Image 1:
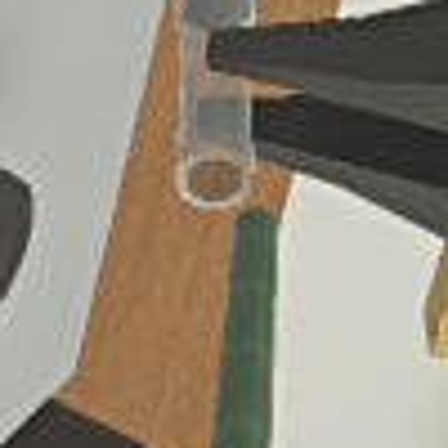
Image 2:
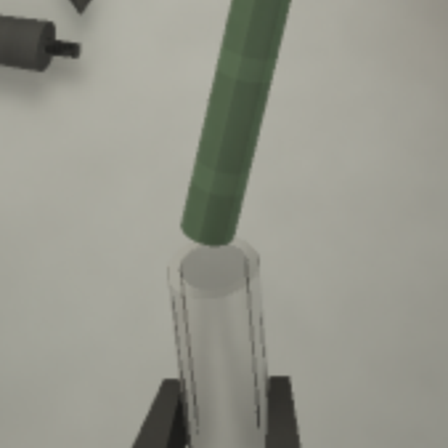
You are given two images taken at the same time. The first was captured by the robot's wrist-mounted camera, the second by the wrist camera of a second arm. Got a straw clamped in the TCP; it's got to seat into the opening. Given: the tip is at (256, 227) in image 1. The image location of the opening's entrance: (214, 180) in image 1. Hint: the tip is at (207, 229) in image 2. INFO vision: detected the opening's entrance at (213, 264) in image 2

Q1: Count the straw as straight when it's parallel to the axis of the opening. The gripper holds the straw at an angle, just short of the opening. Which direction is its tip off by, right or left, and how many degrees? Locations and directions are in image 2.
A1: Left, 17 degrees
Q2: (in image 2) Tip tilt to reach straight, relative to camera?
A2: 3° away from the camera.
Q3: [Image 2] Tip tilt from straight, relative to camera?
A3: 3° toward the camera.
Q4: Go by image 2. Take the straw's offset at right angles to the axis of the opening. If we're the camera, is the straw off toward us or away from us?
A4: toward us
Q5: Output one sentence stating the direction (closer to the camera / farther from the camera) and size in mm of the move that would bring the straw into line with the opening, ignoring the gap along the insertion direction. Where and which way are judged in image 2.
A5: Move it 8 mm farther from the camera.
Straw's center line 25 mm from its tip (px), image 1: (250, 306)
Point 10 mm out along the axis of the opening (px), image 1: (213, 220)
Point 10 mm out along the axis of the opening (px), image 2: (208, 208)
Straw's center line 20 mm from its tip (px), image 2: (238, 96)
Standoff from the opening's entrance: 12 mm
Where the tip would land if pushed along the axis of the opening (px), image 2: (214, 300)
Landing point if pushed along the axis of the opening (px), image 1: (255, 180)
